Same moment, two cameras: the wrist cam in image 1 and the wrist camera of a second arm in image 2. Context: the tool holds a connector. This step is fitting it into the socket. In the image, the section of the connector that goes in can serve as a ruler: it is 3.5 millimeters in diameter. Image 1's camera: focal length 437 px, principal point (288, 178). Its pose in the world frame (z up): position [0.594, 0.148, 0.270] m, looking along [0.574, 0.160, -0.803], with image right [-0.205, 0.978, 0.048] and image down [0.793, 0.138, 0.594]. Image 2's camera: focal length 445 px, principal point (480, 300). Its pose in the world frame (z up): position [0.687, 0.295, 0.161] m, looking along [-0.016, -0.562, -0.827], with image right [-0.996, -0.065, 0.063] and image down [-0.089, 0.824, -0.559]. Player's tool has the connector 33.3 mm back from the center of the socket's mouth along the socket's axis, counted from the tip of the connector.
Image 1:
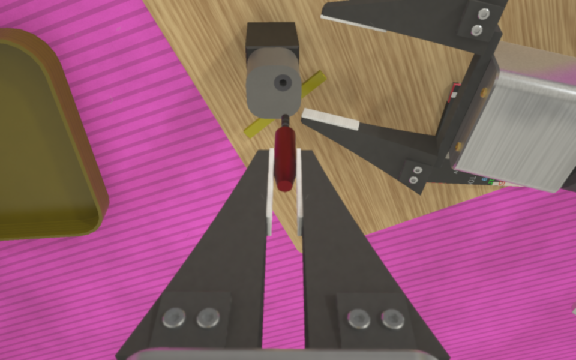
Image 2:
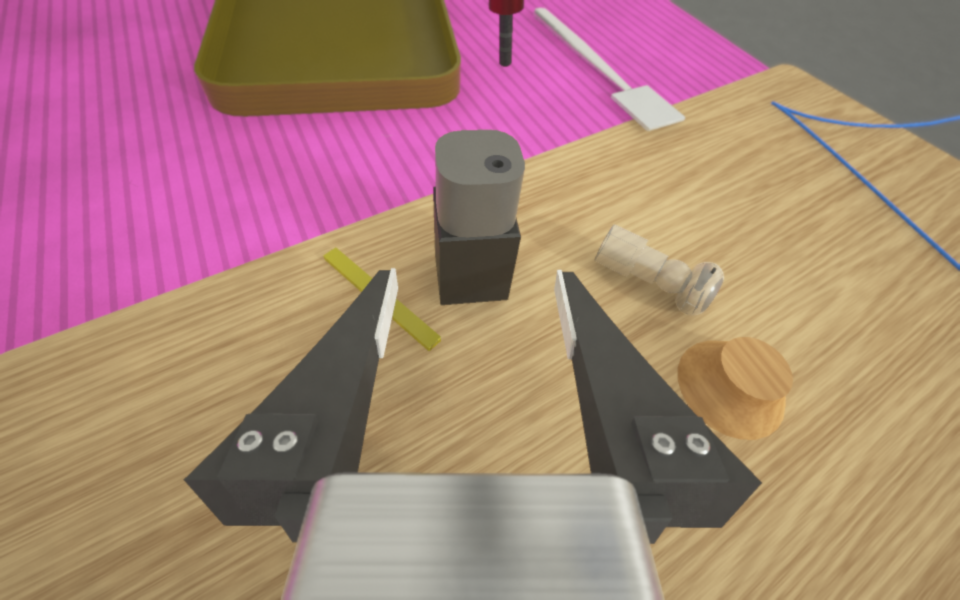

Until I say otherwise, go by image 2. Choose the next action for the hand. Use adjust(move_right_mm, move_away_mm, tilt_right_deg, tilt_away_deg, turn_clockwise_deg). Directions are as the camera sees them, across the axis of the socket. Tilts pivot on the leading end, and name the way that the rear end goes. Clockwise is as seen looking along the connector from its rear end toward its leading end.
adjust(1.2, 0.2, 5, -1, 0)
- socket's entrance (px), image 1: (282, 82)
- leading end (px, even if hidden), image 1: (285, 116)
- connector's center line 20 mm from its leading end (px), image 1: (285, 143)
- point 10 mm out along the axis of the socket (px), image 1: (283, 91)
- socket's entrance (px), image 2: (497, 163)
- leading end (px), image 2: (505, 64)
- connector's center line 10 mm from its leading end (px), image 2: (506, 24)
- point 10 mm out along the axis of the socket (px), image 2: (501, 138)
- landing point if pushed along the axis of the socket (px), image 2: (494, 163)
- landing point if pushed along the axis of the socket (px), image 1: (282, 85)
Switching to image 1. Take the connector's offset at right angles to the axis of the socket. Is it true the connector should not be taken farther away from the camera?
Yes
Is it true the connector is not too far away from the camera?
No
